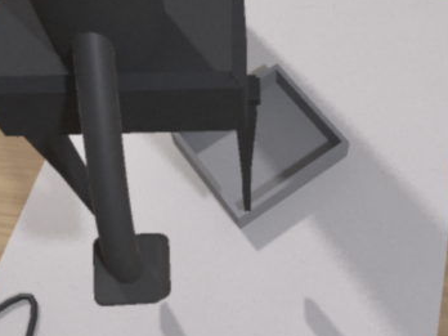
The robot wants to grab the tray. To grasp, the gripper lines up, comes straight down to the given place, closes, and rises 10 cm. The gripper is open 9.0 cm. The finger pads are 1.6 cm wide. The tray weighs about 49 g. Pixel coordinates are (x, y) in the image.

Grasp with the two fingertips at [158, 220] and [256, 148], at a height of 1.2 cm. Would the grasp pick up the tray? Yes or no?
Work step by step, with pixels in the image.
Way in: clear.
The fingers overlap it by 1.0 cm from their tips.
Width at the pads: 0.4 cm
Once gripped, the pads press on it head-on.
Weight: about 49 g
Center of mass: [259, 145], 4.9 cm horizontally from the middle of where it's gripped
The pads can hold that.
Answer: Yes
